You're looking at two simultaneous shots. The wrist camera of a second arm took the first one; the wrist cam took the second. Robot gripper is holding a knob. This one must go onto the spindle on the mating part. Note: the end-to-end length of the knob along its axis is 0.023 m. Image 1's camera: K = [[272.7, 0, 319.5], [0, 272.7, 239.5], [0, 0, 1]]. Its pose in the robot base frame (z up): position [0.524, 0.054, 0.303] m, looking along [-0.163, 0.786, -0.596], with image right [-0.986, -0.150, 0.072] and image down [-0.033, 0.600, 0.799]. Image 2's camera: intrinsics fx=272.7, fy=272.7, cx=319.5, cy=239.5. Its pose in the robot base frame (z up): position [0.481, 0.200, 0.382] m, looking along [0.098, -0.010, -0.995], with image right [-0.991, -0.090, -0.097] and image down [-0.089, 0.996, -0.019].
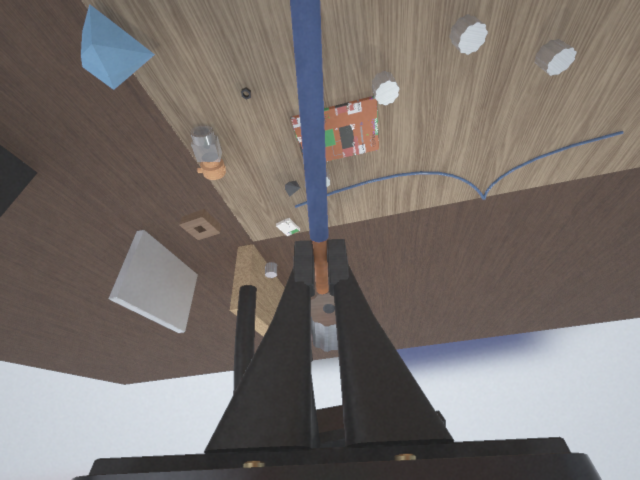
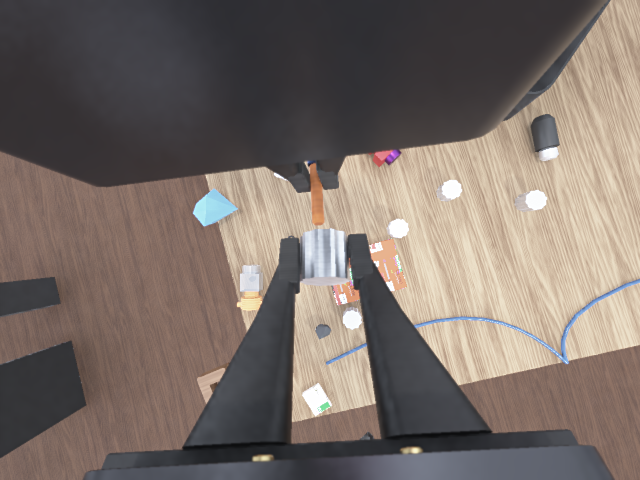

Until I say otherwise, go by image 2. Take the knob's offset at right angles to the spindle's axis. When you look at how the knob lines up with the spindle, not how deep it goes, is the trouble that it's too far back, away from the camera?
No
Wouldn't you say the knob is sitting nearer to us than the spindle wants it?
Yes
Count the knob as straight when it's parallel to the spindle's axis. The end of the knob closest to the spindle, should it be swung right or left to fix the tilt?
It should be swung left.
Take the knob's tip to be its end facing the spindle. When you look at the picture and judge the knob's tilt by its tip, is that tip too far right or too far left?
The tip is too far right.
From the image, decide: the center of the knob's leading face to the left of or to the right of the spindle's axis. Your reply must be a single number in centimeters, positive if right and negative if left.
0.25
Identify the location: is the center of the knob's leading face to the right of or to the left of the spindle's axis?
Right
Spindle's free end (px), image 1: [322, 290]
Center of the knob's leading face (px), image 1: [328, 308]
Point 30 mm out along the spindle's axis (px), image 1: [324, 324]
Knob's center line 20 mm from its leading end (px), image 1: [328, 330]
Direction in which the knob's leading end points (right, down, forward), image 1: [-0.01, -0.82, -0.58]
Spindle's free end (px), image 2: [318, 224]
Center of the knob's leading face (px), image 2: [324, 237]
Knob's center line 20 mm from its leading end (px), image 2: [324, 275]
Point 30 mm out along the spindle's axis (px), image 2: [321, 279]
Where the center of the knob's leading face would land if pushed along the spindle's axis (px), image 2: [322, 220]
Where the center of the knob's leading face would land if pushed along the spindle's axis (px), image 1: [328, 297]
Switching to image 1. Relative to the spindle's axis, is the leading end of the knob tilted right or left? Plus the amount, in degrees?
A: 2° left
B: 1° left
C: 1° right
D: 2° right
D
